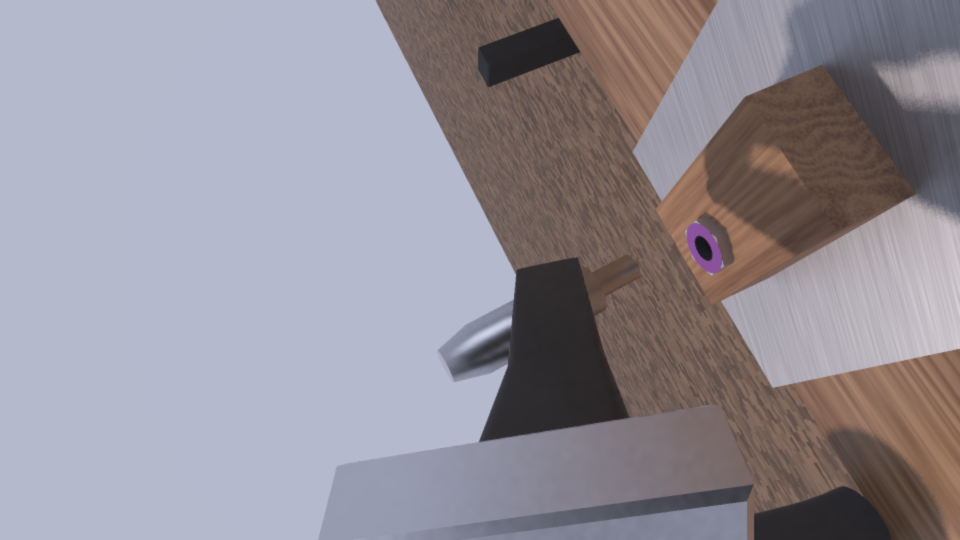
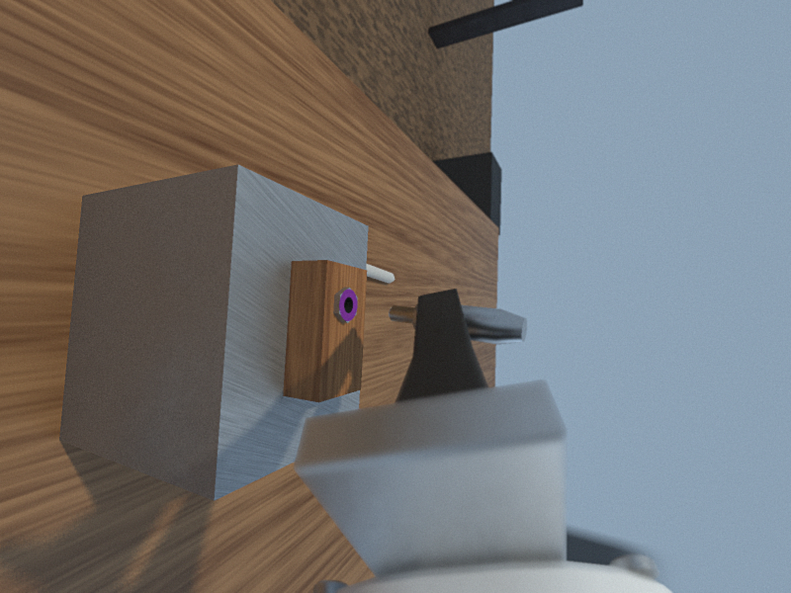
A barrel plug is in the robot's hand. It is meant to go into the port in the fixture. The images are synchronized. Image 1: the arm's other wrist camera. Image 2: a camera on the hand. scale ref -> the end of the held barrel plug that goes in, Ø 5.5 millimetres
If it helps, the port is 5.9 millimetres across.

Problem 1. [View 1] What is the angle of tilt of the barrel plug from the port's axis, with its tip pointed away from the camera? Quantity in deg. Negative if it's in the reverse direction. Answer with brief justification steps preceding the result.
If it were straight, the barrel plug would be seen about 68° from end-on
It's seen about 63° from end-on
Its back end leans 68 - 63 = 5° nearer to the camera, so its tip points further from the camera
So: 5
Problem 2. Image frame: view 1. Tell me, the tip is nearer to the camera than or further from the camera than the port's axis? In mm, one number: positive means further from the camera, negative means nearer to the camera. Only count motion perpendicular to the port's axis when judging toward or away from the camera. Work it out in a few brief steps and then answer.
View 1: tip at [634, 264], port at [703, 248]
View 2: tip at [391, 312], port at [348, 305]
Let g be the gap along the axis, d the offset away from view 1's camera, and s the offset downward in view 1
s ≈ -2.8 mm
In view 1 it looks 13.3 mm out along the axis: 0.88 g + 0.48 d + 0.01 s = 13.3
In view 2 it looks 2.2 mm across the axis (down is positive): -0.98 d - 0.18 s = 2.2
Solving: g = 16.1 mm, d = -1.7 mm
So: -1.7
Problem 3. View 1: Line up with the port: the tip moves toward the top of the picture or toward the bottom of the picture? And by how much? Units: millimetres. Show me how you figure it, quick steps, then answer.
Tip at [634, 264], port at [703, 248]
Gap along the axis ≈ 16.1 mm
Pushed straight in, it lands at [701, 234]
Its miss has a component of 13.2 px toward the top of the picture
Scale that way ≈ 4.79 px/mm
Offset = 13.2 / 4.79 = 2.8 mm
So: down, 2.8 mm
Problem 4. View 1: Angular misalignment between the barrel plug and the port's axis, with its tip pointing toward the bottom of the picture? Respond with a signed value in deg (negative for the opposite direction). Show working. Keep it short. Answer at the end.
Tip at [634, 264]
30 mm back along its center line: [509, 332]
If it were straight, that would be at [503, 324]
The difference has a component of 9.6 px toward the bottom of the picture
At about 5.15 px/mm, that's 9.6 / 5.15 = 1.9 mm
Its back end leans asin(1.9 / 30) = 4° that way, so its tip points toward the top of the picture
So: -4
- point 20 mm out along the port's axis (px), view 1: [621, 285]
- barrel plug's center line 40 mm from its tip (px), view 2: [509, 328]
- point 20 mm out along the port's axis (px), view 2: [399, 306]
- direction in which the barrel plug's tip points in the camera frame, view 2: [-0.86, -0.09, 0.51]
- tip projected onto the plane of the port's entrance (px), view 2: [352, 311]
